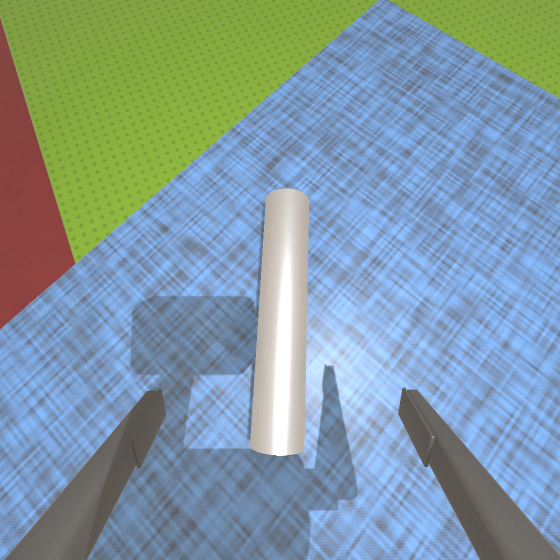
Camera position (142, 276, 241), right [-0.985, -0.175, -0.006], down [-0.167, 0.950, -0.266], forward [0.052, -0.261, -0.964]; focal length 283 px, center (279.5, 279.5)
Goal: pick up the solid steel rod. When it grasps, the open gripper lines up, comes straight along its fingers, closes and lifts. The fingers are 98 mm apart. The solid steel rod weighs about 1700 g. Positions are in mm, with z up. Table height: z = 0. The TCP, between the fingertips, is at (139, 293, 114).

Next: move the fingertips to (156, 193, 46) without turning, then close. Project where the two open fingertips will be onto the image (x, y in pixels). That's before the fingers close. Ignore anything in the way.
(217, 241) and (349, 240)

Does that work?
No
